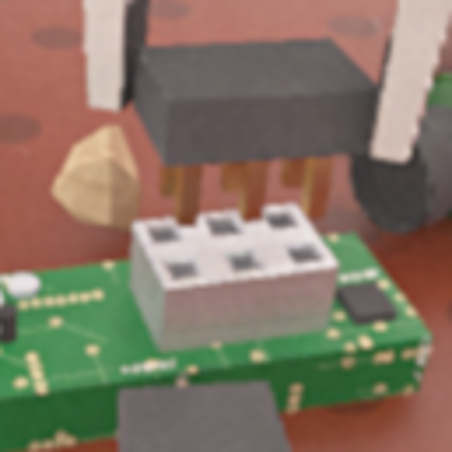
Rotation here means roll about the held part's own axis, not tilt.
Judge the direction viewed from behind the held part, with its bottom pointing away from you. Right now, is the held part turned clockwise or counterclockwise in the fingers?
Counterclockwise

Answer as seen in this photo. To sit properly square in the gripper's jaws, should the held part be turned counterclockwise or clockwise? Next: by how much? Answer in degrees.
31° clockwise

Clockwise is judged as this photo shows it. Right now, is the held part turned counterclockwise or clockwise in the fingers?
Counterclockwise
